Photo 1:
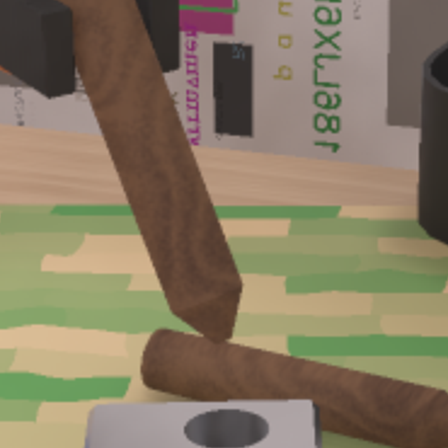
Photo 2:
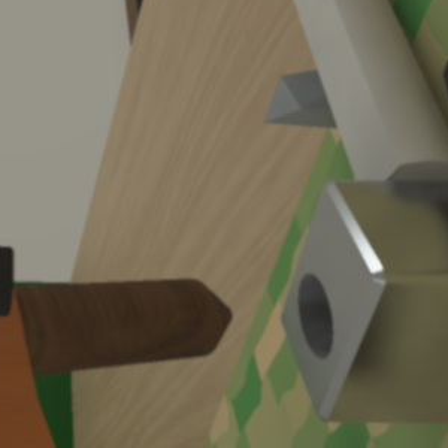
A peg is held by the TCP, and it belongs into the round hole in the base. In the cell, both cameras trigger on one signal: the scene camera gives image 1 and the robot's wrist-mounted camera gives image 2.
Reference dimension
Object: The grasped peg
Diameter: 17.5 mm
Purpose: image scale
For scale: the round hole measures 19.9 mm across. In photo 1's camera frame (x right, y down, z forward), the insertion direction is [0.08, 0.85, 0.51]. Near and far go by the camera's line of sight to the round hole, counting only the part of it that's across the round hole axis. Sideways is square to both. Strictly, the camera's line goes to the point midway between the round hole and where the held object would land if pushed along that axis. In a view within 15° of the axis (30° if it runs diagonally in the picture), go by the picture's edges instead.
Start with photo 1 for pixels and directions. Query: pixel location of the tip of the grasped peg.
(223, 341)

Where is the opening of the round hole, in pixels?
(226, 429)

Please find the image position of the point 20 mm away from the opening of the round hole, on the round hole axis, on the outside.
(225, 352)

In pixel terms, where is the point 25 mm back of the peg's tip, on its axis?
(184, 238)

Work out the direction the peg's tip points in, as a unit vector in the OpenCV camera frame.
[0.37, 0.92, 0.13]

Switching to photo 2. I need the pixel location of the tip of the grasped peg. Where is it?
(226, 314)

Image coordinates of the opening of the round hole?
(314, 315)

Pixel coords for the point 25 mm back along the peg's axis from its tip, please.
(148, 320)

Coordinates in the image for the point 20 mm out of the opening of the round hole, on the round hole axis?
(235, 313)

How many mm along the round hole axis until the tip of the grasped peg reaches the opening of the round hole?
22 mm

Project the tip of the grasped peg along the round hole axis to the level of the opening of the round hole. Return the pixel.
(315, 315)

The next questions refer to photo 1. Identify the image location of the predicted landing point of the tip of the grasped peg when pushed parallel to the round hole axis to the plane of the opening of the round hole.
(225, 428)

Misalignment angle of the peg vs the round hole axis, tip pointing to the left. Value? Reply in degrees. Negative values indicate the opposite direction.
-19.7

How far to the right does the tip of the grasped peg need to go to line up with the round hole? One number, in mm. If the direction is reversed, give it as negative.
0

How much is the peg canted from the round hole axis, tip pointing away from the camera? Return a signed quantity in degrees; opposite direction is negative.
-20.8

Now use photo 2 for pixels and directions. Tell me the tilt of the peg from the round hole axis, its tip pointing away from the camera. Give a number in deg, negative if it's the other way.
28.2

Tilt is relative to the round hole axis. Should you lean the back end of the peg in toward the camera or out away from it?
away
